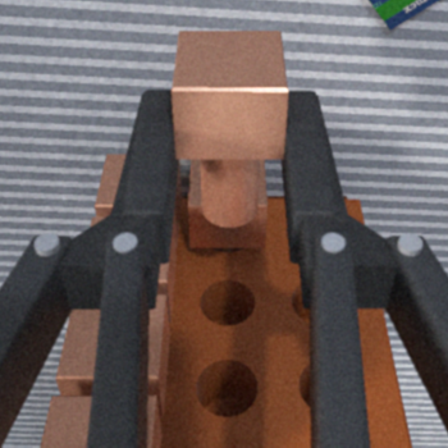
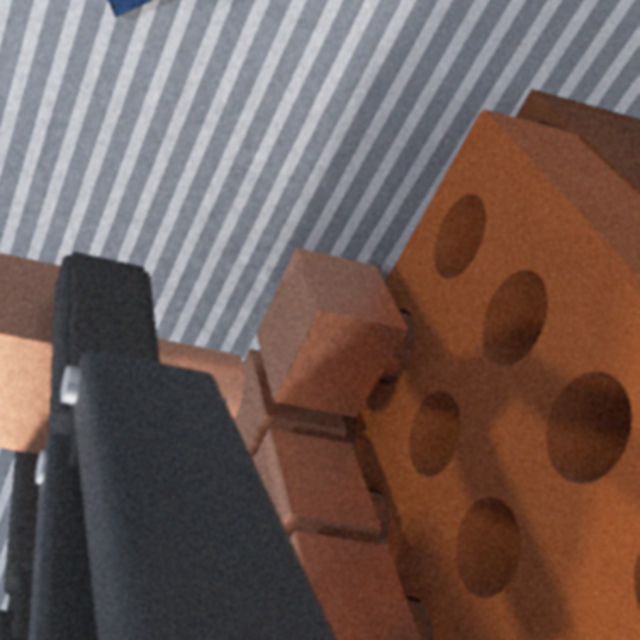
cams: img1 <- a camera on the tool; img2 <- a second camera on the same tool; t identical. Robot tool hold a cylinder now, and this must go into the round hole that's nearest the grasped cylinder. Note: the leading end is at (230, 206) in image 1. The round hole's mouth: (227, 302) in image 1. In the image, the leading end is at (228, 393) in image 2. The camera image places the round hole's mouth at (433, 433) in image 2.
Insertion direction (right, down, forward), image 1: [-0.01, 0.77, 0.64]
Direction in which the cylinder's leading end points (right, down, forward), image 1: [-0.01, 0.77, 0.64]
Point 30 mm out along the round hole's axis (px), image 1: (227, 243)
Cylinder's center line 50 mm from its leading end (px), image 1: (230, 62)
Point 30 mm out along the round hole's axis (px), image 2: (304, 408)
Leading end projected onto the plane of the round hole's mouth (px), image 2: (436, 434)
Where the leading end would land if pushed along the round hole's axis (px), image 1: (229, 304)
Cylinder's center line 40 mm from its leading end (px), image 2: (36, 356)

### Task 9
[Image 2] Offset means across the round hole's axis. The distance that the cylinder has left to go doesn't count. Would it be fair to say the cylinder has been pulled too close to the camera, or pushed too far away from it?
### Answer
pulled
